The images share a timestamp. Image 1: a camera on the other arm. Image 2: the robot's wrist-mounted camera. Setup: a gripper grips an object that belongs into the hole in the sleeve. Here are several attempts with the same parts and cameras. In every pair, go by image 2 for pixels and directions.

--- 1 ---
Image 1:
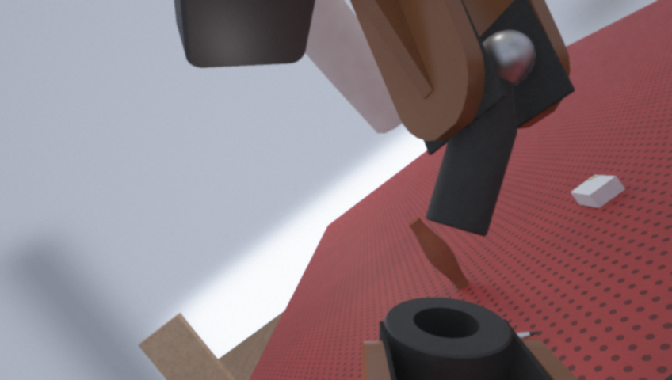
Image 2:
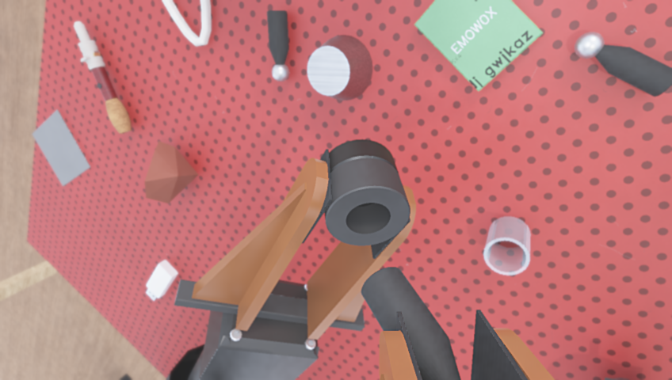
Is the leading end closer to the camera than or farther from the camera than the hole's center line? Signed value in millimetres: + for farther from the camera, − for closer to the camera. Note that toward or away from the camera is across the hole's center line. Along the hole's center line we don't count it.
+1.9

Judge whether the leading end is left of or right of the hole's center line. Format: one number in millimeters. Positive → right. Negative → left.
-0.4
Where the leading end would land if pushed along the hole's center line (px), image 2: [368, 223]

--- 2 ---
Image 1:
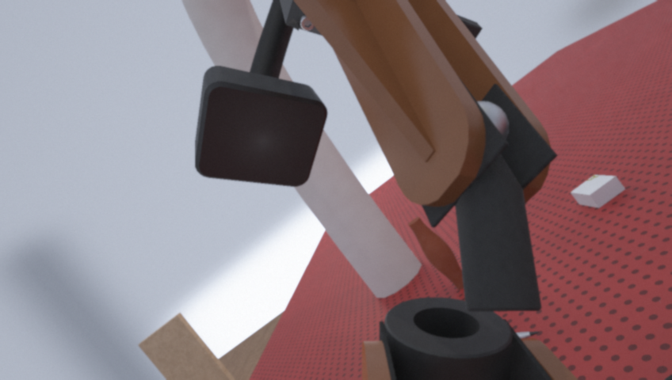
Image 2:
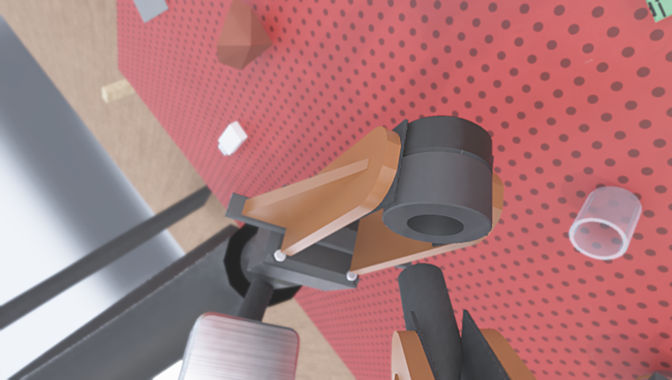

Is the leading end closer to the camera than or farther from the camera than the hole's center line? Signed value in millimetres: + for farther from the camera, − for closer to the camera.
+14.6

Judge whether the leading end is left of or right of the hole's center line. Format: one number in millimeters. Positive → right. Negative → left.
-2.7
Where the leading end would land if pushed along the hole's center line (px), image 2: [422, 244]

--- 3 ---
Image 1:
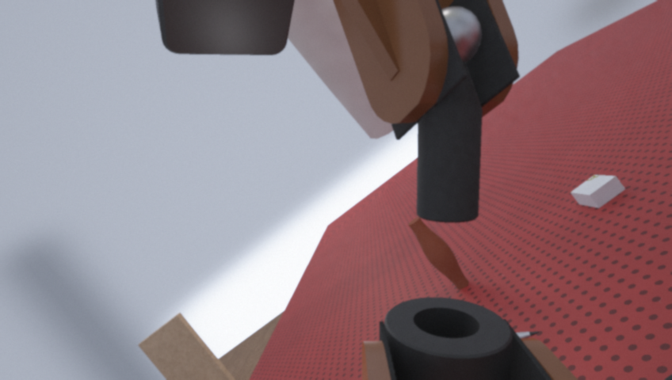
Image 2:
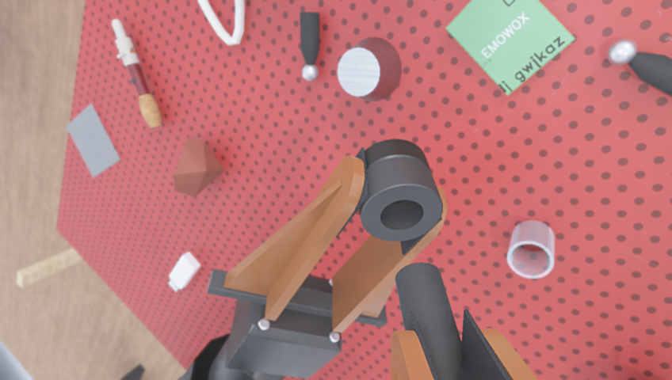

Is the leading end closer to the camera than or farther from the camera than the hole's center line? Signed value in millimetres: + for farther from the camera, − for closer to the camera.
-0.5

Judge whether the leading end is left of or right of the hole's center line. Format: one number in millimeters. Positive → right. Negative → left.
+0.3
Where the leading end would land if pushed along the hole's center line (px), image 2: [402, 214]
